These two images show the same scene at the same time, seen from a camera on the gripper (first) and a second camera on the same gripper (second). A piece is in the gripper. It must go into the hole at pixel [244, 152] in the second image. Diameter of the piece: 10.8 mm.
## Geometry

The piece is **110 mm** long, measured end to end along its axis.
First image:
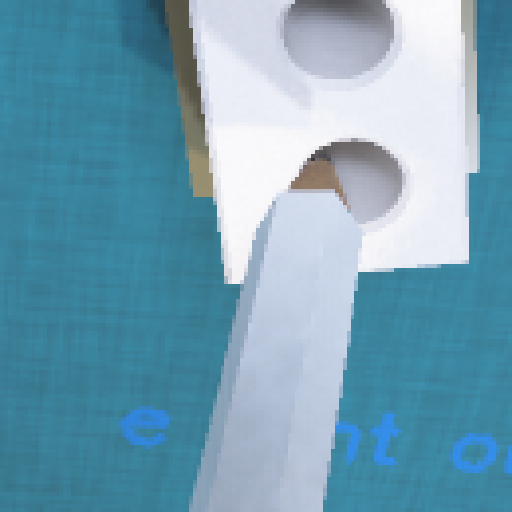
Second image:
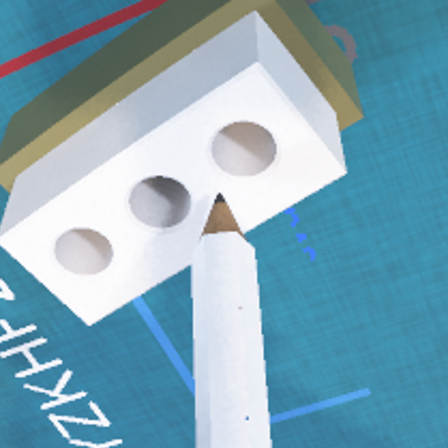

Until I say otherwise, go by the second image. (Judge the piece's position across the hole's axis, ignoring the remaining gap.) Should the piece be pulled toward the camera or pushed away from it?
pulled
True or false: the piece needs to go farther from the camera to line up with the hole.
False
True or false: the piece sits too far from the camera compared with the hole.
True
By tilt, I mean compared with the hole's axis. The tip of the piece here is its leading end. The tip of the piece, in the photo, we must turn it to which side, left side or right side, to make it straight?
right
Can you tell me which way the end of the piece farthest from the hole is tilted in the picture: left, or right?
Right
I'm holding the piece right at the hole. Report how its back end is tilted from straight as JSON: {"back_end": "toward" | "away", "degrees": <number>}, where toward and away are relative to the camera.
{"back_end": "away", "degrees": 9}
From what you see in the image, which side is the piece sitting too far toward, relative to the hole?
The left
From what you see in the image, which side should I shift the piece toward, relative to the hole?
The right
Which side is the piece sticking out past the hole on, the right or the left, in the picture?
left
